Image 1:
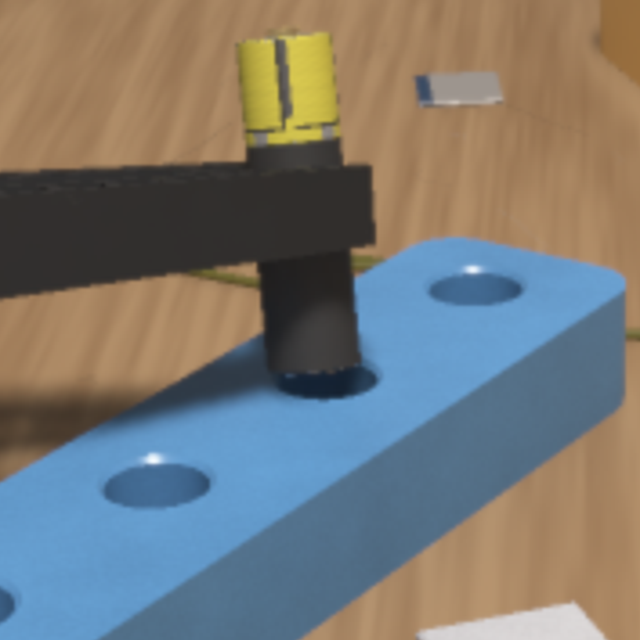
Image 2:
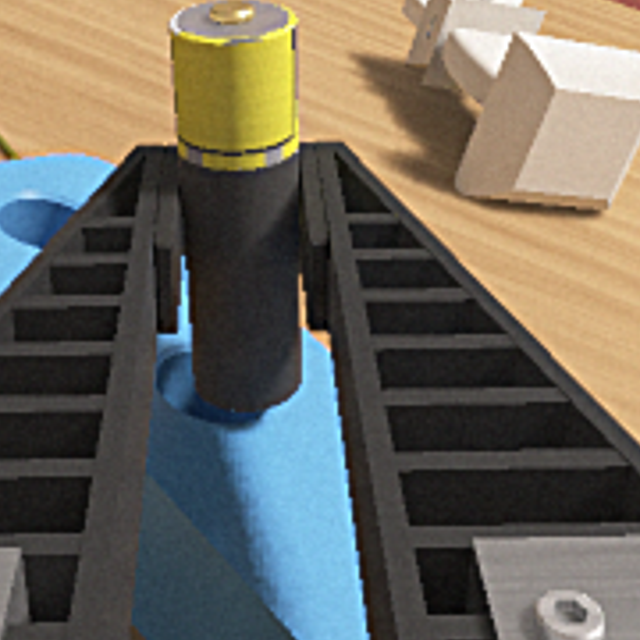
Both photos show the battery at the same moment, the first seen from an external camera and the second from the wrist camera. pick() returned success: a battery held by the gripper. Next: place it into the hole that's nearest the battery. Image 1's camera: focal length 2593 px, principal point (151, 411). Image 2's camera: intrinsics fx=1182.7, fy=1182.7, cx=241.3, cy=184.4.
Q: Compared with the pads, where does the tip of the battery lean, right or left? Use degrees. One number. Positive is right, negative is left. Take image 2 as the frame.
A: 1
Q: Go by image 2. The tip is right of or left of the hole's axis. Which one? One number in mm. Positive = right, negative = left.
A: 4.4
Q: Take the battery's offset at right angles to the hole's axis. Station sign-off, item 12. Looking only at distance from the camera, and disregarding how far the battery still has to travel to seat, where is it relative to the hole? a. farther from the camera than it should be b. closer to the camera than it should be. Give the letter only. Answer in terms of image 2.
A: b
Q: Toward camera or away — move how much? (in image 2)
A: 2.0 mm away from the camera.
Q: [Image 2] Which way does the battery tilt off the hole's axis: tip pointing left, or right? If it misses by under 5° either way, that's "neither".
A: right
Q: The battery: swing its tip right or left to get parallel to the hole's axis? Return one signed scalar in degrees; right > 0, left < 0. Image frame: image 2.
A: -17
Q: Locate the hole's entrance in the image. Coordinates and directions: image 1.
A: (327, 376)
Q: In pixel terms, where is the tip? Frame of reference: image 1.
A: (314, 368)
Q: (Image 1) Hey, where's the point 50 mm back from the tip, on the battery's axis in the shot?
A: (283, 36)
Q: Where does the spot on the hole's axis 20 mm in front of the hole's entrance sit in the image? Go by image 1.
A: (322, 255)
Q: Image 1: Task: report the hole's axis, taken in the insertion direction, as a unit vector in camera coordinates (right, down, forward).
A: [0.07, 0.90, 0.43]
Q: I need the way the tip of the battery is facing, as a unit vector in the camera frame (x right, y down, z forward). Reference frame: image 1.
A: [0.10, 0.99, 0.14]
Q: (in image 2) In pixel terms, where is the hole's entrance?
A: (212, 381)
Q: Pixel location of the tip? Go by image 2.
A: (247, 380)
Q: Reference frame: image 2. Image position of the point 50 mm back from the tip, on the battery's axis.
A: (232, 17)
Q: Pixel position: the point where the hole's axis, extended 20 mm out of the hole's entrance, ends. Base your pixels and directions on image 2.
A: (252, 259)
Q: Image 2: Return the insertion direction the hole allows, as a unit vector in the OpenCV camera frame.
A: [-0.26, 0.85, 0.45]
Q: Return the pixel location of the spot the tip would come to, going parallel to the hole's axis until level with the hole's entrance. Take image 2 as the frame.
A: (240, 401)
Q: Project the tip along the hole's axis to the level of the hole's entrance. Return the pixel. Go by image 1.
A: (315, 389)
